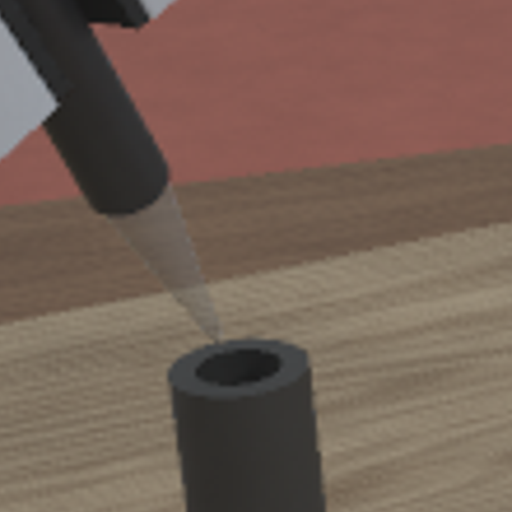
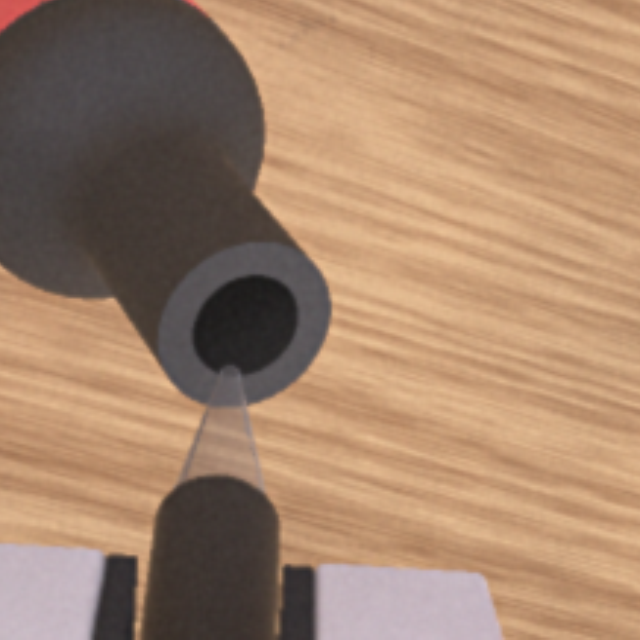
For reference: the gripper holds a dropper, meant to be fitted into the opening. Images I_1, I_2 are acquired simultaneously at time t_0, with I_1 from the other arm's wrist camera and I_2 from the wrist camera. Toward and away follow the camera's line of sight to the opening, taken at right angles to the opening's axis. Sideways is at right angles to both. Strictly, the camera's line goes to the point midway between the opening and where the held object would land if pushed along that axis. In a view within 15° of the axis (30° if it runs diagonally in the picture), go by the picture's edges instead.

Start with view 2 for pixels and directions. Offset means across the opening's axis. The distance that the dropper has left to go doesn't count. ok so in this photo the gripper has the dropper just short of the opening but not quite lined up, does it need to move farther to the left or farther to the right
farther to the right
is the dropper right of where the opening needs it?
no
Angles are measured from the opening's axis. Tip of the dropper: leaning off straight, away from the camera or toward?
Away
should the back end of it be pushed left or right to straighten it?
right
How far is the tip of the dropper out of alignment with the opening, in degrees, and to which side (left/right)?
19 degrees, right
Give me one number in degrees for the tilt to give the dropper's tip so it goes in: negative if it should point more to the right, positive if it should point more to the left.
+19°
